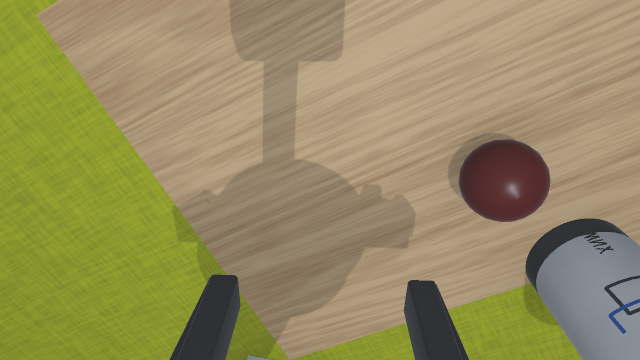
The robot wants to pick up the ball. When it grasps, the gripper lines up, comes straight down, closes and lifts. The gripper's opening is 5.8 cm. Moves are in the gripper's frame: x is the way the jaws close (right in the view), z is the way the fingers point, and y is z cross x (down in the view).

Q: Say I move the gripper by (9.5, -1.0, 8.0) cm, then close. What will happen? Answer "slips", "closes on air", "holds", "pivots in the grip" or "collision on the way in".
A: holds

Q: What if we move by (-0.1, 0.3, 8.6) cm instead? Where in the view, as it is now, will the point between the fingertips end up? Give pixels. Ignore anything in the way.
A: (323, 187)
